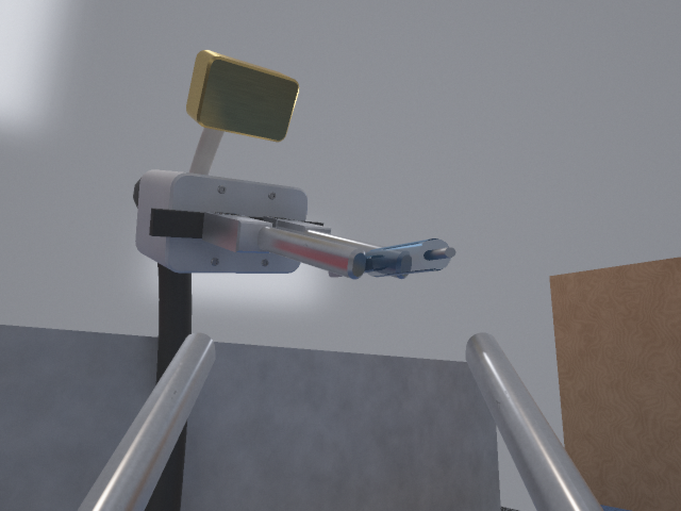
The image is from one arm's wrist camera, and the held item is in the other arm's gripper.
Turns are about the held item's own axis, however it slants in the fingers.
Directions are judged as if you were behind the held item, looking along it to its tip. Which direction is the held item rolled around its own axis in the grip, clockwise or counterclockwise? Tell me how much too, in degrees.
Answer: 7 degrees clockwise
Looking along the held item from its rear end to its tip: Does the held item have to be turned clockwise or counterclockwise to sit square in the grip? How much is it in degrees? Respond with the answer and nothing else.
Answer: 7 degrees counterclockwise
